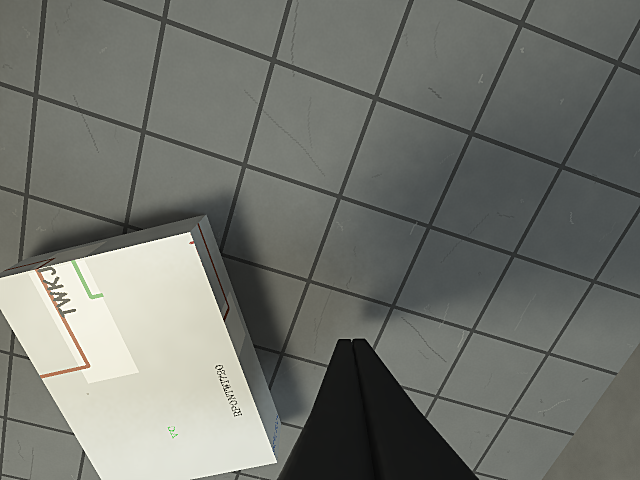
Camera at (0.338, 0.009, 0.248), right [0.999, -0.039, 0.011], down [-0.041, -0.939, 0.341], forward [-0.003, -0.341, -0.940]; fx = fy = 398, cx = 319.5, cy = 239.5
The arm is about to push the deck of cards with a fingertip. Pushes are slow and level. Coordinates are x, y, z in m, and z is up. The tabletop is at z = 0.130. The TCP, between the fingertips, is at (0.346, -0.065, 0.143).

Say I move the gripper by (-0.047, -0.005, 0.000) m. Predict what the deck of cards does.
It slides along with almost no turn.

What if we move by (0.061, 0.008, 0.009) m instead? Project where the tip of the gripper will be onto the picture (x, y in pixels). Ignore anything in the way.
(568, 333)

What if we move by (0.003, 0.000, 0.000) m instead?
(362, 346)

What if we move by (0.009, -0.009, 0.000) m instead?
(379, 371)
